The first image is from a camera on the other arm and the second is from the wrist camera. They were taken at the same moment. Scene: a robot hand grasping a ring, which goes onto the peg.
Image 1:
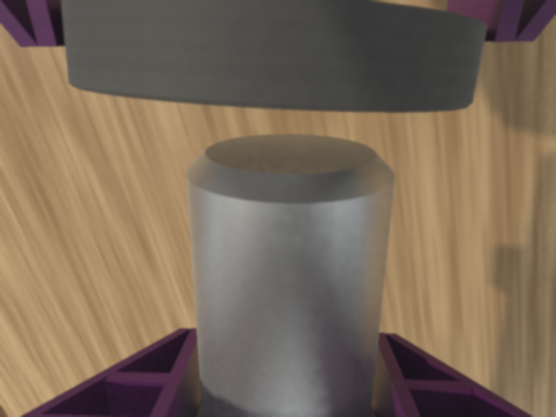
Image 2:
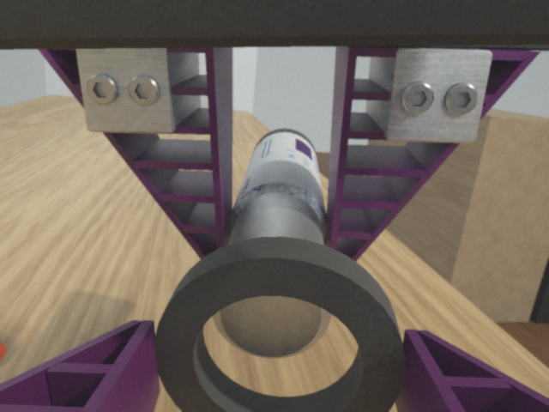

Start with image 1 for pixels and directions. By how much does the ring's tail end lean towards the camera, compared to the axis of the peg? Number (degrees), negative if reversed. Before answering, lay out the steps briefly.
If it were straight, the ring would be seen about 84° from end-on
It's seen about 87° from end-on
Its tail end leans 87 - 84 = 3° farther from the camera, so its leading end points closer to the camera
=> -3
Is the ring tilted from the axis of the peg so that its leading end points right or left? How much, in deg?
left, 3°
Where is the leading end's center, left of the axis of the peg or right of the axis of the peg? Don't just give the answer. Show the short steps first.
Leading end at (272, 91), peg at (290, 150)
Gap along the axis ≈ 6.0 mm
Pushed straight on, it lands at (272, 150)
Its miss has a component of 17.9 px left
Scale that way ≈ 9.53 px/mm
Offset = 17.9 / 9.53 = 1.9 mm
=> left
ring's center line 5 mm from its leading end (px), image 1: (275, 37)
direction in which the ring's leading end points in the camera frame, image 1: [-0.05, 0.95, 0.31]
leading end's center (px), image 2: (280, 338)
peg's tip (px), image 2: (270, 315)
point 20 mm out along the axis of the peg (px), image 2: (262, 404)
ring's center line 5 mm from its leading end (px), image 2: (277, 360)
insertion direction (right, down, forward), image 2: [0.04, -0.35, 0.93]
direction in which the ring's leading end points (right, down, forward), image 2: [0.09, -0.39, 0.92]
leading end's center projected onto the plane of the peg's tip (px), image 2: (281, 316)
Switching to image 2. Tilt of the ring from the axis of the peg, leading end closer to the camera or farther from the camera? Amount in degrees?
closer, 3°
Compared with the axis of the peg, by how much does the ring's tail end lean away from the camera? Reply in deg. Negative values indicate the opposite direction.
+3
